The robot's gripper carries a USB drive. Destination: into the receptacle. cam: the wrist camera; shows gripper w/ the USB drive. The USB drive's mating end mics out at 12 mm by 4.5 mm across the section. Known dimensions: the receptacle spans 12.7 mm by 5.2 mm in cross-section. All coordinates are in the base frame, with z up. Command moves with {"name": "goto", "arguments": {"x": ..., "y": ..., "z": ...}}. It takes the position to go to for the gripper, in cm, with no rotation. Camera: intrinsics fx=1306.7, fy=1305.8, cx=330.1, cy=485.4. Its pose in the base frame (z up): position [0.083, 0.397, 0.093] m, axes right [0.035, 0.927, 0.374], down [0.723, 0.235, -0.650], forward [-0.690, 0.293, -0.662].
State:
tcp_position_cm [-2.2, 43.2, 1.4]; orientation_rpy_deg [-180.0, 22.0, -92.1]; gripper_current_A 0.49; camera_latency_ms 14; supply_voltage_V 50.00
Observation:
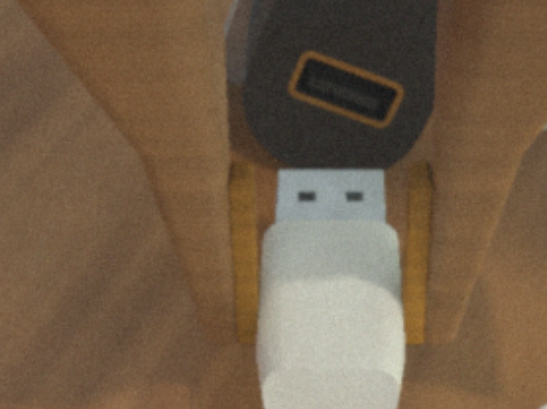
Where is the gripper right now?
[-2.2, 43.2, 1.4]
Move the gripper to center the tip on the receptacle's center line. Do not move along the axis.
{"name": "goto", "arguments": {"x": -2.2, "y": 43.5, "z": 1.3}}
